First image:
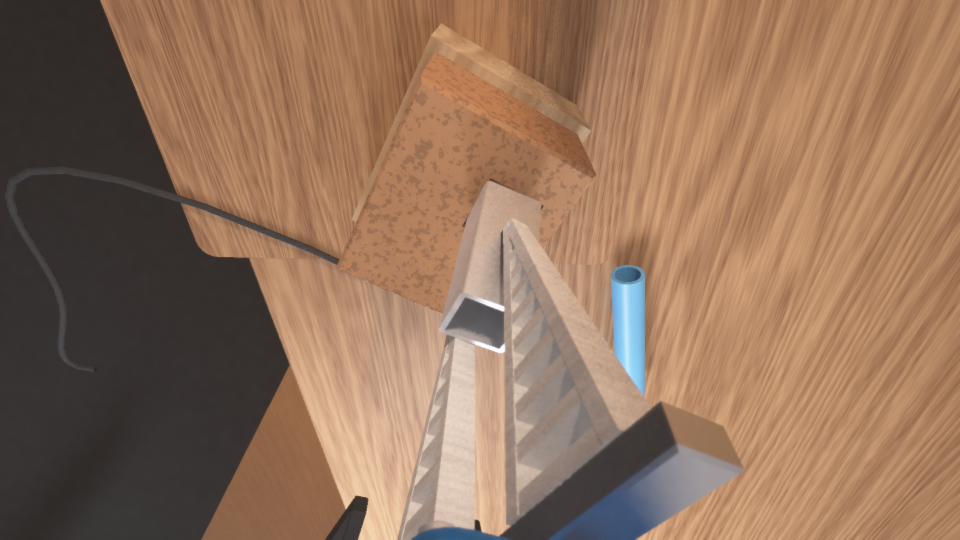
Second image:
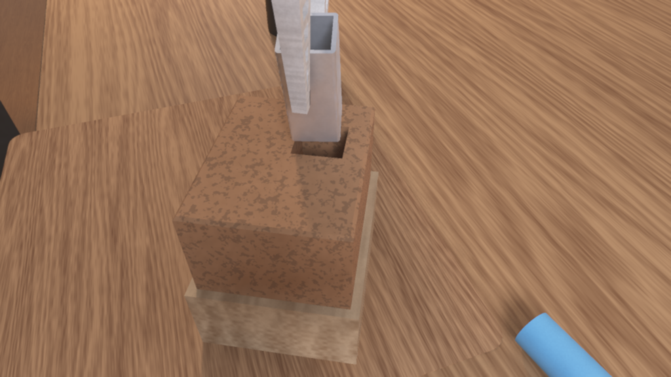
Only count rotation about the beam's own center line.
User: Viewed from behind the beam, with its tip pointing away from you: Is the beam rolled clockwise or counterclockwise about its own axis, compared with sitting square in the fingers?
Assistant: counterclockwise
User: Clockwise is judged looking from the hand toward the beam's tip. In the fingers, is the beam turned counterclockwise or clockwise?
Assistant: counterclockwise
